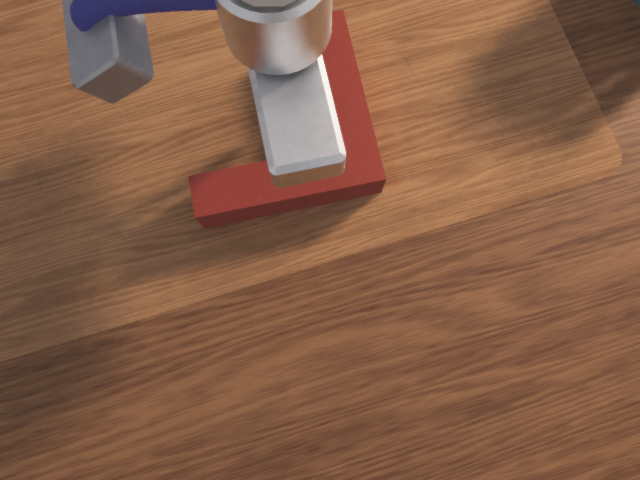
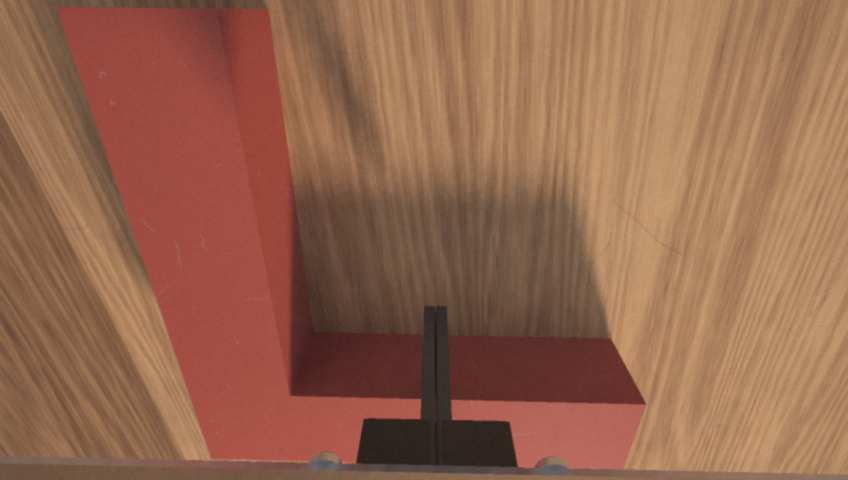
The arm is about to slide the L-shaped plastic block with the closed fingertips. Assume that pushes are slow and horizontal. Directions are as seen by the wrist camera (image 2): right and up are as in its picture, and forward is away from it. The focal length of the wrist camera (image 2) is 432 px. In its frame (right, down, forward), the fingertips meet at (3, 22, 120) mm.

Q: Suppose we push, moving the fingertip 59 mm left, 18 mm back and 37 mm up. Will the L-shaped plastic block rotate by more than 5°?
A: Yes.

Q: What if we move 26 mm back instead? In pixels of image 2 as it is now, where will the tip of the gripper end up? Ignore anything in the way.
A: (438, 341)

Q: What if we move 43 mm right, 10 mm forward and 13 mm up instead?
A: (578, 269)
